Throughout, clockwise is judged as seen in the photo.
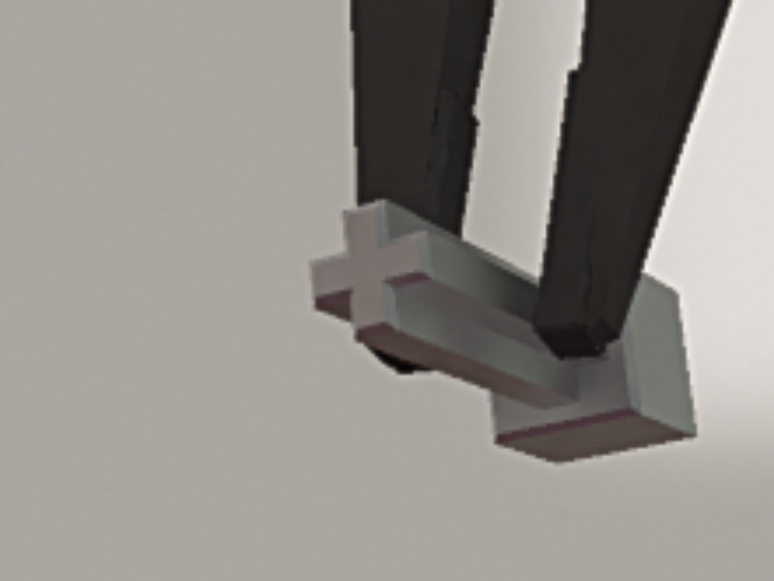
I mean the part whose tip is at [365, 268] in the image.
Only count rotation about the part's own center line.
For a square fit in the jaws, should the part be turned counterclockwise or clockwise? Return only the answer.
clockwise
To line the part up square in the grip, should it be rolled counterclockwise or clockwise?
clockwise
